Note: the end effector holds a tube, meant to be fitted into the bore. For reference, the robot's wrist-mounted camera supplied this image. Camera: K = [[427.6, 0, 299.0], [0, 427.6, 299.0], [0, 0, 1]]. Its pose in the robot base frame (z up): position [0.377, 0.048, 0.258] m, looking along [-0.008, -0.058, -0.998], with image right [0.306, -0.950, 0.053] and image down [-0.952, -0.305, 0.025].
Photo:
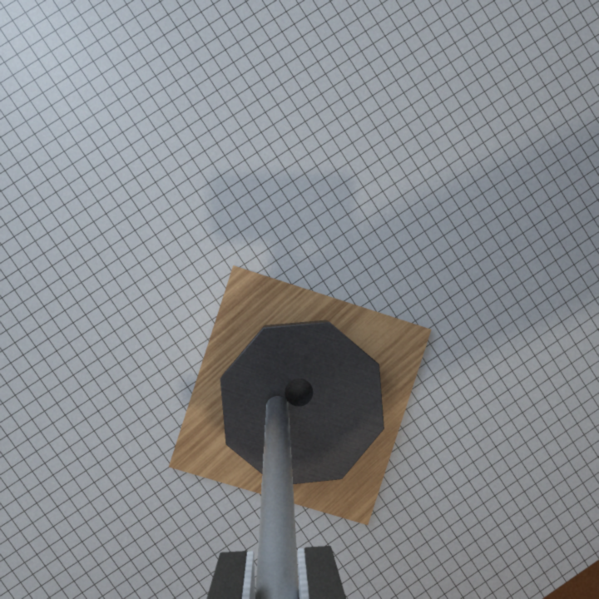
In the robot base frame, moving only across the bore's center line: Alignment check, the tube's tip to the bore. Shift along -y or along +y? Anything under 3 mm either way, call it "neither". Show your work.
Move right ≈ 12.1 mm, along [0.31, -0.95, 0.00]
Move toward the bottom of the picture ≈ -6.9 mm, along [-0.95, -0.31, 0.00]
y: 12.1 × -0.95 + -6.9 × -0.31 = -9.4 mm
=> -y
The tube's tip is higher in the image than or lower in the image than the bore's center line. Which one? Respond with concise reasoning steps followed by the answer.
Tip at (277,406), bore at (298,392)
Gap along the axis ≈ 3.1 mm
Pushed straight in, it lands at (277,404)
Its miss has a component of 12.1 px toward the bottom of the picture
Scale that way ≈ 1.77 px/mm
Offset = 12.1 / 1.77 = 6.8 mm
=> Lower
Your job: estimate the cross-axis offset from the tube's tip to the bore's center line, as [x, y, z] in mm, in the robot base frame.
[10.2, -9.4, 0.0]
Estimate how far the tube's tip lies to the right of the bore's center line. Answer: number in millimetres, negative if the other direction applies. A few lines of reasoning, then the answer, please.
Tip at (277,406), bore at (298,392)
Gap along the axis ≈ 3.1 mm
Pushed straight in, it lands at (277,404)
Its miss has a component of 21.5 px left
Scale that way ≈ 1.78 px/mm
Offset = 21.5 / 1.78 = 12.1 mm
=> -12.1
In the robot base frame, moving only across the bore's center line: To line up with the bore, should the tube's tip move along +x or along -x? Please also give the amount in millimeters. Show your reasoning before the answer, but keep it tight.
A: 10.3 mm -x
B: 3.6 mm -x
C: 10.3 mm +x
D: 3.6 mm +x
Move right ≈ 12.1 mm, along [0.31, -0.95, 0.00]
Move toward the bottom of the picture ≈ -6.9 mm, along [-0.95, -0.31, 0.00]
x: 12.1 × 0.31 + -6.9 × -0.95 = 10.3 mm
=> C
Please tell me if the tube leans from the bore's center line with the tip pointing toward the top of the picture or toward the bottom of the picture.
Up
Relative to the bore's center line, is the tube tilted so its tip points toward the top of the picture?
Yes
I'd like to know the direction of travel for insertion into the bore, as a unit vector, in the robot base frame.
[0.00, 0.00, -1.00]
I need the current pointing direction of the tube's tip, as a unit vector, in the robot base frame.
[0.17, 0.05, -0.98]
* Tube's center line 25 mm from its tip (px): (277,429)
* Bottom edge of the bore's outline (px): (298,406)
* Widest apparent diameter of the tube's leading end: 22 px
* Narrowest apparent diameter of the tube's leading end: 21 px
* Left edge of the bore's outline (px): (284,392)
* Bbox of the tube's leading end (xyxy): [266, 396, 288, 416]
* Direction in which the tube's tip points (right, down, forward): [-0.05, -0.21, 0.98]
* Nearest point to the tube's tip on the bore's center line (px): (299,393)
